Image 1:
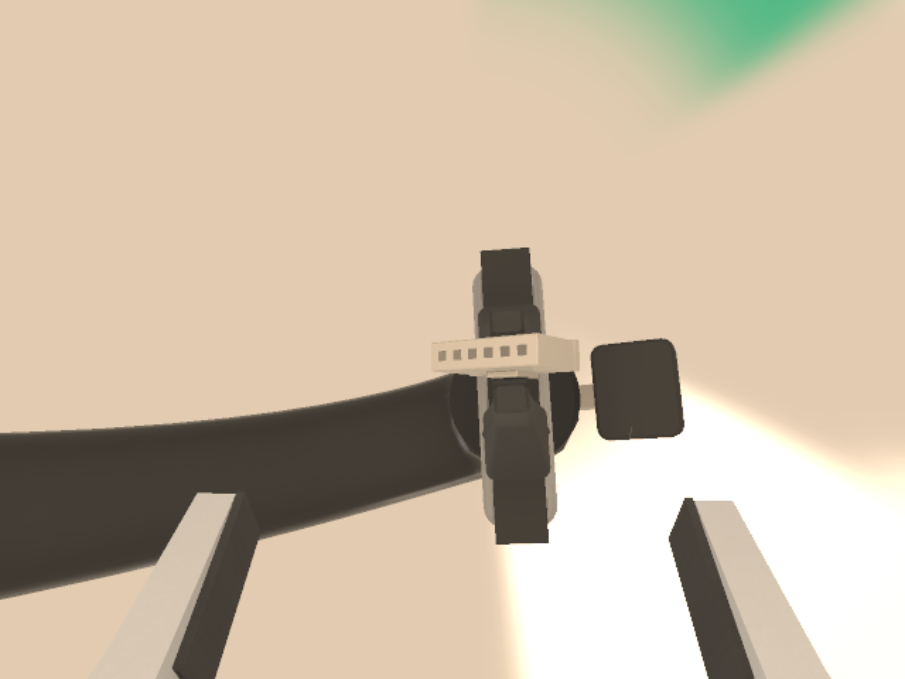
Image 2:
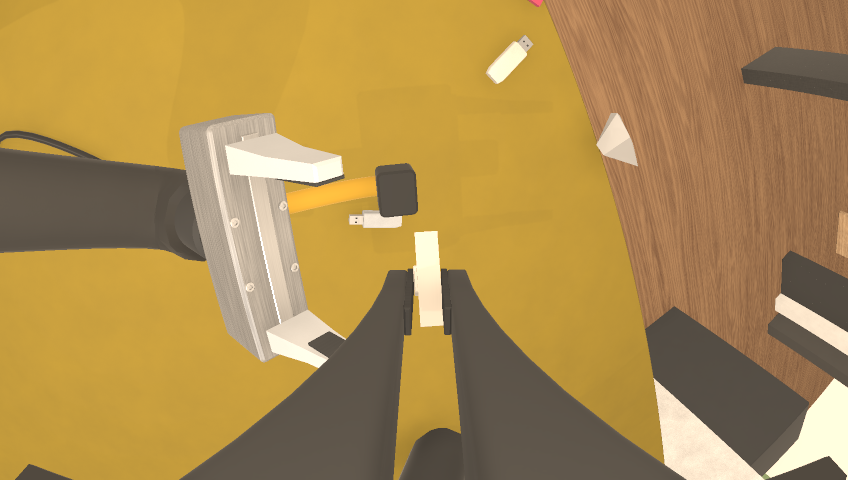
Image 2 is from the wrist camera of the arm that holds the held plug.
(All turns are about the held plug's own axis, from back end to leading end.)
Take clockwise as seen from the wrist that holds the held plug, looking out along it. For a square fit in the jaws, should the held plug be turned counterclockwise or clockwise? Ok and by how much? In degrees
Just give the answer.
3 degrees clockwise
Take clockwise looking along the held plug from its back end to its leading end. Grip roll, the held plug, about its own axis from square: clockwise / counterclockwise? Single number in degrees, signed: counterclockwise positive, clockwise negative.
3
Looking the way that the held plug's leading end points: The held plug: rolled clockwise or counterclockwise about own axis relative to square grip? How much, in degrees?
3 degrees counterclockwise
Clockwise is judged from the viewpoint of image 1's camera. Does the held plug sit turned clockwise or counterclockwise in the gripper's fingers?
clockwise
